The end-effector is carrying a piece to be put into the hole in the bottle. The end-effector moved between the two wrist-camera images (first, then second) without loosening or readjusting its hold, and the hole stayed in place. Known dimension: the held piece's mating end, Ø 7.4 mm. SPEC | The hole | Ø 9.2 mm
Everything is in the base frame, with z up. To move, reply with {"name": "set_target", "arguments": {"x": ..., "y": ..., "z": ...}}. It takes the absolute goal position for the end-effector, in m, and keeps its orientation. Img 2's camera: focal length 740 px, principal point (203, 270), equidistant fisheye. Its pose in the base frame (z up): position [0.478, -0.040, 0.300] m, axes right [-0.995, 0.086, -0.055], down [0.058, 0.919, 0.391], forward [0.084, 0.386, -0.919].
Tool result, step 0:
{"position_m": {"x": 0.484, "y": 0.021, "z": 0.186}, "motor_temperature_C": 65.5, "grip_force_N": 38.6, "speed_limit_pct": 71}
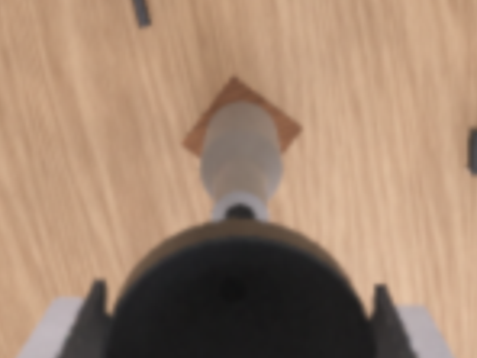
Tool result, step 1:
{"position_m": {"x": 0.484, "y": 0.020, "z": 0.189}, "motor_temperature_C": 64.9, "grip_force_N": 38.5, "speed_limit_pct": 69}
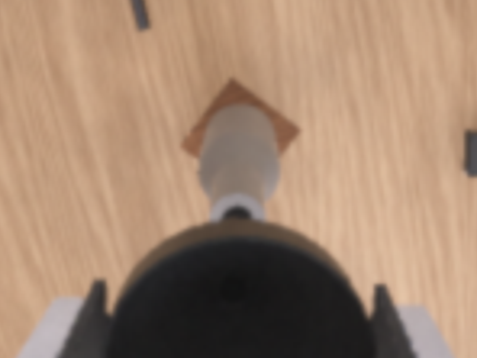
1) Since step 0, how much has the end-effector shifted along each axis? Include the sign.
{"x": 0.000, "y": -0.001, "z": 0.003}
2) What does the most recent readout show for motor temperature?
64.9 C
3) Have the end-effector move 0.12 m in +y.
{"name": "set_target", "arguments": {"x": 0.484, "y": 0.140, "z": 0.189}}
